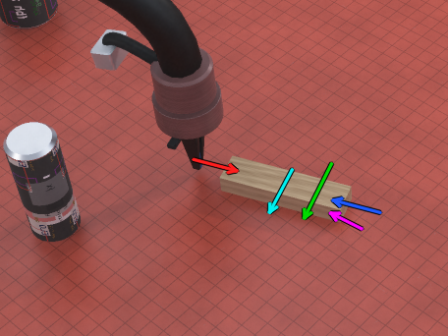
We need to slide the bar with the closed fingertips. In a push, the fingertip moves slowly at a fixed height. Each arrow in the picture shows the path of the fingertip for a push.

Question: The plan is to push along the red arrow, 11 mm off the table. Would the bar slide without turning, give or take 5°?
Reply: Yes.
